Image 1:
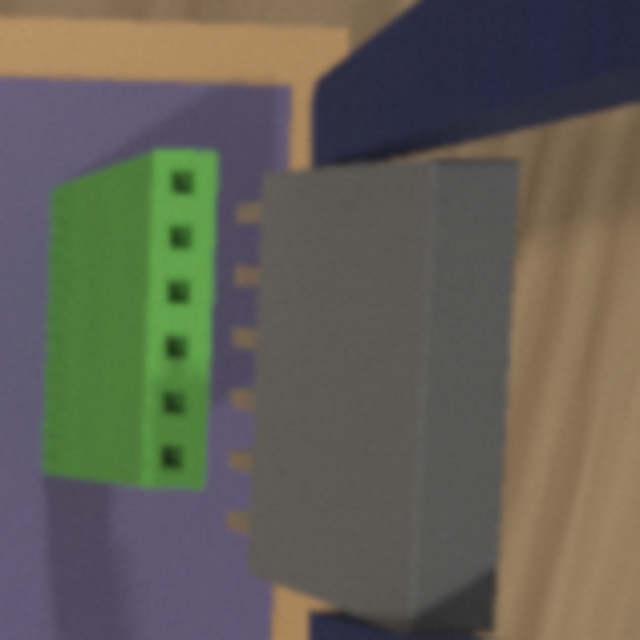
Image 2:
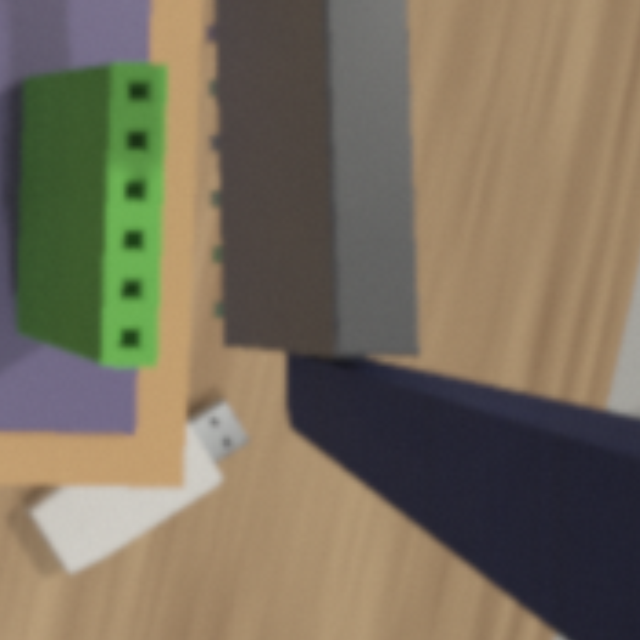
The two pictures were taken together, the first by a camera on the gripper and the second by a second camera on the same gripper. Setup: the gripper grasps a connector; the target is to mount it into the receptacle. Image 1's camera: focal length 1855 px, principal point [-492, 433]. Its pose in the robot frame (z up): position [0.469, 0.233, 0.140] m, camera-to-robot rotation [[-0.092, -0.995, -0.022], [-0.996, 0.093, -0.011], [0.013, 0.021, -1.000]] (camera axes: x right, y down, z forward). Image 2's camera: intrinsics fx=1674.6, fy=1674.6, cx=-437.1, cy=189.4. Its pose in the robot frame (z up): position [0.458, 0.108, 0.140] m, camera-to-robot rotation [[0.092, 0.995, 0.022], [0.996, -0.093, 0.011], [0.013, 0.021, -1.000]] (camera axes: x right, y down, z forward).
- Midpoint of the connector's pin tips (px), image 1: [240, 367]
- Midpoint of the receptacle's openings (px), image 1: [179, 319]
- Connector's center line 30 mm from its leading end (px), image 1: [447, 397]
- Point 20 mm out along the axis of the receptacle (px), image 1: [271, 310]
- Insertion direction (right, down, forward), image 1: [-0.01, -0.02, 1.00]
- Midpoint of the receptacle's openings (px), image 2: [134, 215]
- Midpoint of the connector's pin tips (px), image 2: [218, 171]
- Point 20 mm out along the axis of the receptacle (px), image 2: [213, 223]
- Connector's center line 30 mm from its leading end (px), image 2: [358, 143]
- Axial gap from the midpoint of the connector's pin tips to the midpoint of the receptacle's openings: 0.0176 m
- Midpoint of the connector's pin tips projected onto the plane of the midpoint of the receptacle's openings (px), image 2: [149, 169]
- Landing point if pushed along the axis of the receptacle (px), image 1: [163, 370]
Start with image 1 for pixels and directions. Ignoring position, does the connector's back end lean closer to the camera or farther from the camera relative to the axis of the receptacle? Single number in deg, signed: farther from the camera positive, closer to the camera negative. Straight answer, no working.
2.9
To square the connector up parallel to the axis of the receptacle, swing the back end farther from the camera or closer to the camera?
Closer
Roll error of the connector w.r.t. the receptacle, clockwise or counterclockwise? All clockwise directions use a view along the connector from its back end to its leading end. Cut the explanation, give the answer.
Counterclockwise
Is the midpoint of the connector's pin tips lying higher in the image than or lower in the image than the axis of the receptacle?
Lower
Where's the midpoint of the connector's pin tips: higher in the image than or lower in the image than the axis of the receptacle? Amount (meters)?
Lower, 0.0045 m
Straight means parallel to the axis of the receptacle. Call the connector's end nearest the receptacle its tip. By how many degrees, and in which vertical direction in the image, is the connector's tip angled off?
4.9° up
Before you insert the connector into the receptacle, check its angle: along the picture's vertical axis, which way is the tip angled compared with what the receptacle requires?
Up
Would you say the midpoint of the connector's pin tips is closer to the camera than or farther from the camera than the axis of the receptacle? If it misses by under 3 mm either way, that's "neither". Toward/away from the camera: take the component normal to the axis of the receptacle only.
neither
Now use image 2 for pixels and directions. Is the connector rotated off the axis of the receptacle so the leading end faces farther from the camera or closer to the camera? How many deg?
Farther, 3.5°
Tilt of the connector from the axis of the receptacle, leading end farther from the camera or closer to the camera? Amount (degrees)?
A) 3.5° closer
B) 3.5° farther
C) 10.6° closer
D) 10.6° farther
B
